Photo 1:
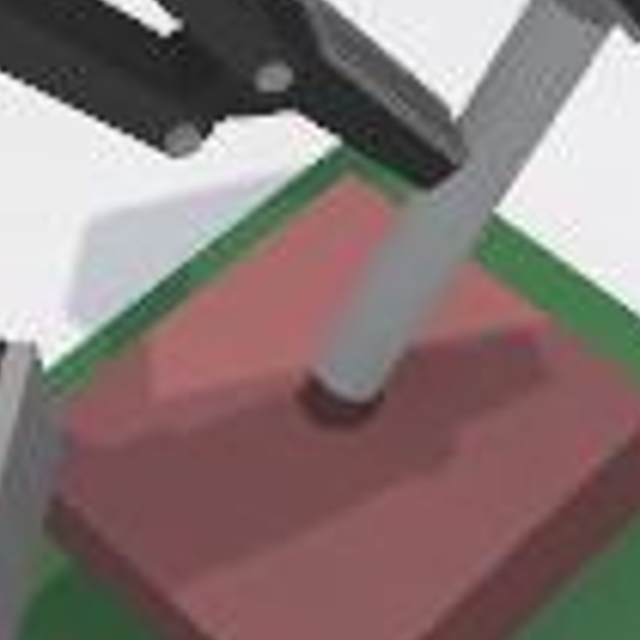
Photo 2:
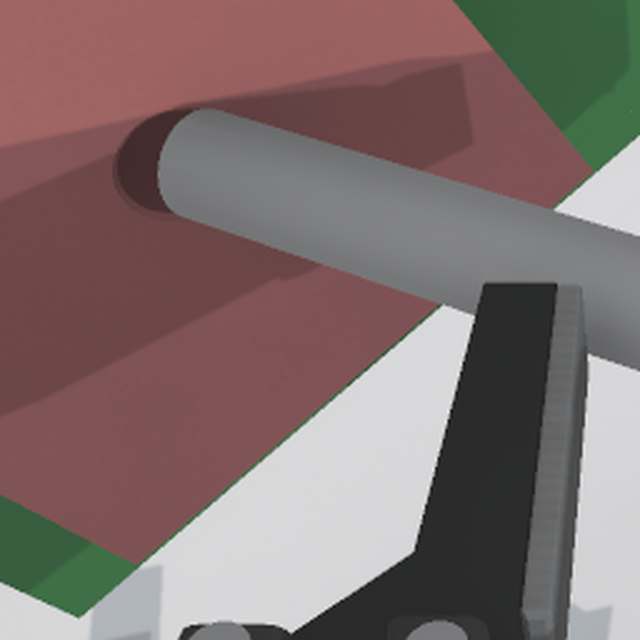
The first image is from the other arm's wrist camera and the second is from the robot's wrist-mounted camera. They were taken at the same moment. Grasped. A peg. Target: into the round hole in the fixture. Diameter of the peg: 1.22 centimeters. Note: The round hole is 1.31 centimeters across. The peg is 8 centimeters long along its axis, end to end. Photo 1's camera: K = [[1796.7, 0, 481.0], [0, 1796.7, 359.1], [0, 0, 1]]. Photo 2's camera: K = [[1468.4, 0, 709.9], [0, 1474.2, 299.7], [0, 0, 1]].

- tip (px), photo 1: (346, 372)
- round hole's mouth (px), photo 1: (341, 394)
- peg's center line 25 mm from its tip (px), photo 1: (411, 268)
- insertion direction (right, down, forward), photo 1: [0.04, 0.57, 0.82]
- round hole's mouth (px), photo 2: (180, 165)
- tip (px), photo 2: (200, 163)
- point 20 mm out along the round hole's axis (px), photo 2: (234, 265)
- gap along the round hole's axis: 3.4 mm
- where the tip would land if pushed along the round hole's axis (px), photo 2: (192, 148)
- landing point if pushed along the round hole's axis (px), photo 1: (348, 383)
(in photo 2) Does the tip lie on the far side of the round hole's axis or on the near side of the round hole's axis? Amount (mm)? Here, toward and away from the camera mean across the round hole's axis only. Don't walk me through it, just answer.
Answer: 1.4 mm to the near side
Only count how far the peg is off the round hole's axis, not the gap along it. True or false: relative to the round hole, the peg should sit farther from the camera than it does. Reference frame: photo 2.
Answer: True
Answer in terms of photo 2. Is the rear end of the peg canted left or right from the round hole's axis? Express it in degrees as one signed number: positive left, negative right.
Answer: -32
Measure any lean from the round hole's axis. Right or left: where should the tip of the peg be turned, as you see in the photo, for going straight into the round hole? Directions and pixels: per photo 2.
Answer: right
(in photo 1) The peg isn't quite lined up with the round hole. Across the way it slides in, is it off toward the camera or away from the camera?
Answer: away
